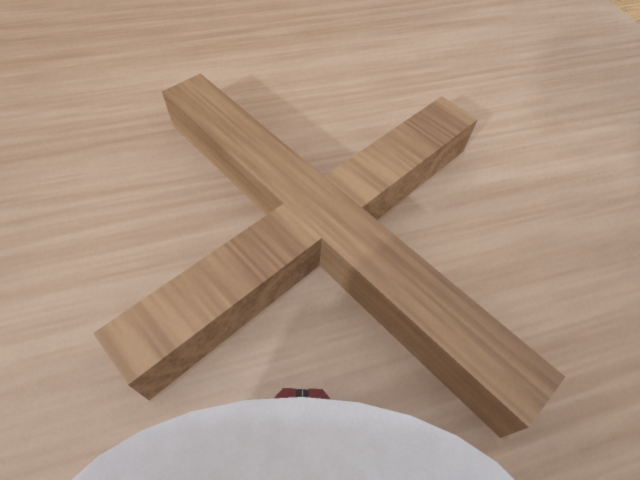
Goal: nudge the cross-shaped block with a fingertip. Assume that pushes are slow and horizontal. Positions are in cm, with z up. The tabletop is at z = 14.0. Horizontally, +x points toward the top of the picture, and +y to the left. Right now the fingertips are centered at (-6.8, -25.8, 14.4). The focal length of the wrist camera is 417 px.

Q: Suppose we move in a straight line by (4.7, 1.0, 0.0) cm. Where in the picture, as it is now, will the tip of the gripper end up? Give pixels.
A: (275, 244)

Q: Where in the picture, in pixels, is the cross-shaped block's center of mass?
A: (321, 220)

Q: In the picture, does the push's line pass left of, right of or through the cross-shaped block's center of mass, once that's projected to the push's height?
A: Left of it

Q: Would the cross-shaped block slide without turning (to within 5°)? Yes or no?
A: No
